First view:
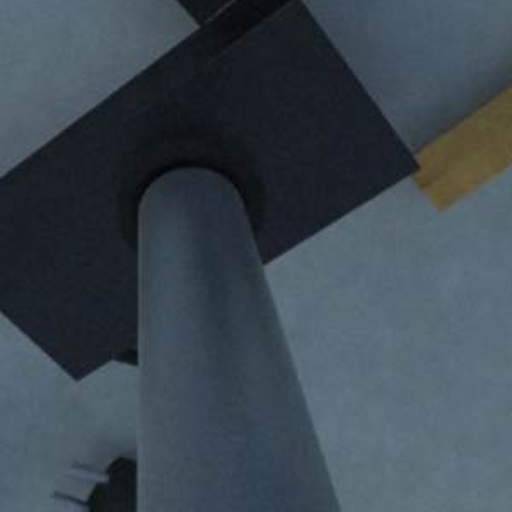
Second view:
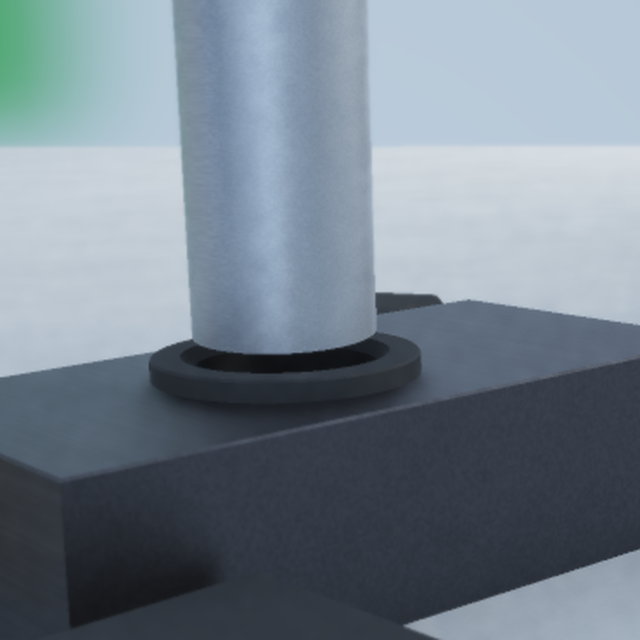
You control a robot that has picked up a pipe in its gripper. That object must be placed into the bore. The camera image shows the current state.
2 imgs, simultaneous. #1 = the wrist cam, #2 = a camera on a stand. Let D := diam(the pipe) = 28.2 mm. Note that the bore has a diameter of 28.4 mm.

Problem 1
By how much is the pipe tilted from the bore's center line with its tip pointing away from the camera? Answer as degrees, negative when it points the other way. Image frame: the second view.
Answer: 3
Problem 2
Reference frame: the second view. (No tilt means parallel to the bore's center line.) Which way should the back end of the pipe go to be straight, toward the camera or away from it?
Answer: Away from the camera, by 3°.
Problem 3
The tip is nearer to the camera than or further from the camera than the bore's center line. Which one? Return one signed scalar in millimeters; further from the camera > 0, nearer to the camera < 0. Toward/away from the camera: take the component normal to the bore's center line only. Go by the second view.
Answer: 0.0
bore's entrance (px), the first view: [190, 209]
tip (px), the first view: [190, 215]
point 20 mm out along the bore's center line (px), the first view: [195, 253]
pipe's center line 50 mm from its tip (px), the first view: [211, 345]
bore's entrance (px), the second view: [284, 351]
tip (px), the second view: [283, 331]
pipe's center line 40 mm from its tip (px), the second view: [272, 64]
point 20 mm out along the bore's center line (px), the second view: [280, 221]
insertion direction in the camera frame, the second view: [0.04, 0.97, 0.23]
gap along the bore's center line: 3.1 mm
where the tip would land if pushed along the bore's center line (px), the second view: [284, 351]
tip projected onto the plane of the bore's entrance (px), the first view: [190, 209]
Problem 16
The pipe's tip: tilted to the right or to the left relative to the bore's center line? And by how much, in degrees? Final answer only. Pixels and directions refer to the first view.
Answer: left, 1°
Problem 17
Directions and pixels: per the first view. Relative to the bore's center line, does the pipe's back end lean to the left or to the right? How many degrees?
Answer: right, 1°
